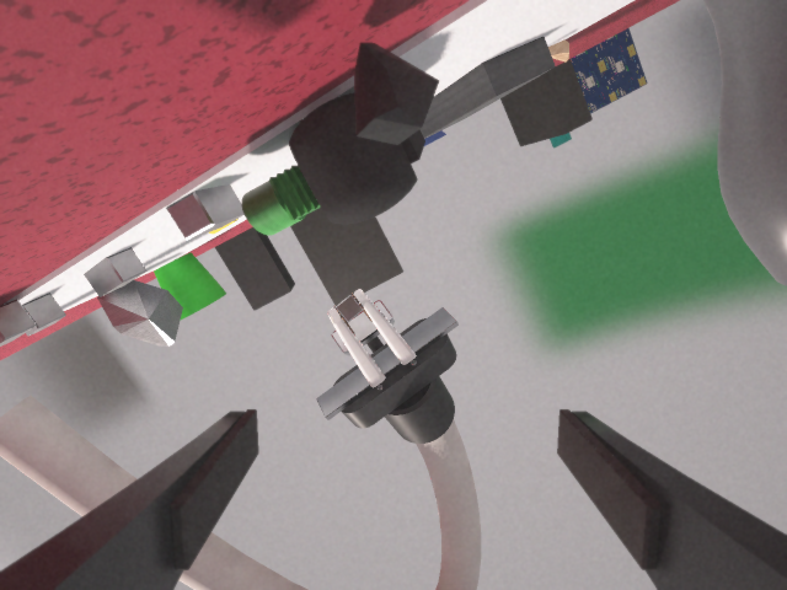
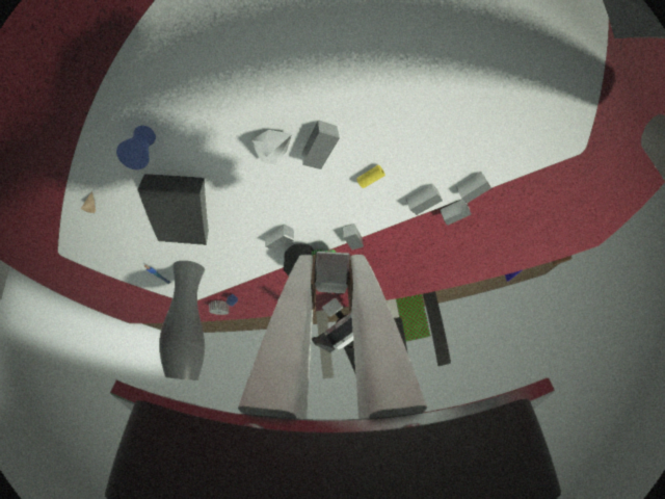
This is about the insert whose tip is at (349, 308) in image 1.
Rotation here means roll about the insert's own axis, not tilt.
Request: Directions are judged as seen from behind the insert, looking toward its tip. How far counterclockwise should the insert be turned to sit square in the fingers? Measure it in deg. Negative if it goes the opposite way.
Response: 4

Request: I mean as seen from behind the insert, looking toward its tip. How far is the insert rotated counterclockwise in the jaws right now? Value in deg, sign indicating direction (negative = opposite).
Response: -4

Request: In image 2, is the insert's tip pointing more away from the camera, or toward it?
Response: Away
